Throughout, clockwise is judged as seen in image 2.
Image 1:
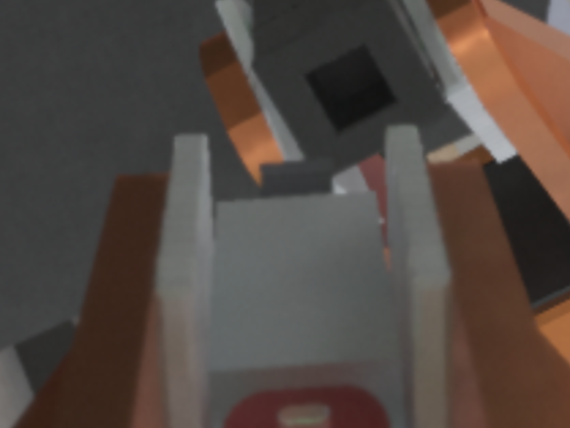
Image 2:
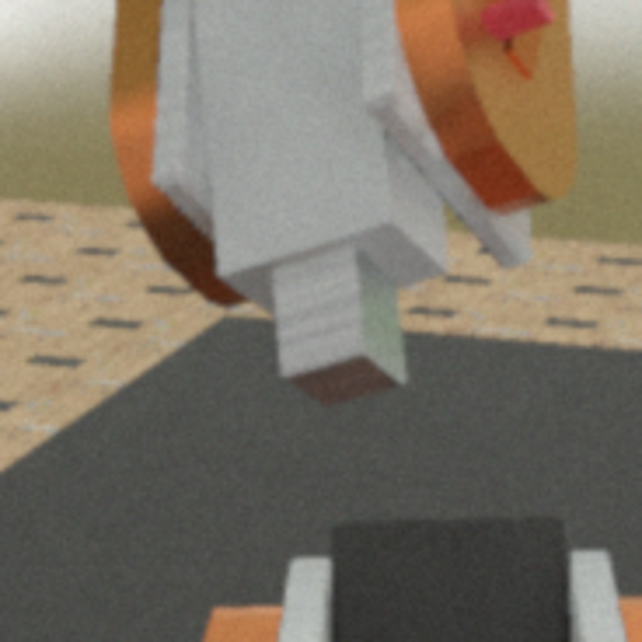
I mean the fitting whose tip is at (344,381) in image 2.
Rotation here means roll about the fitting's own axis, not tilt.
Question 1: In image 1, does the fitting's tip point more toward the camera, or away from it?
away
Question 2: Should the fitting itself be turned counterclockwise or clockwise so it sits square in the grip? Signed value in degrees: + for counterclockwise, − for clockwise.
+2
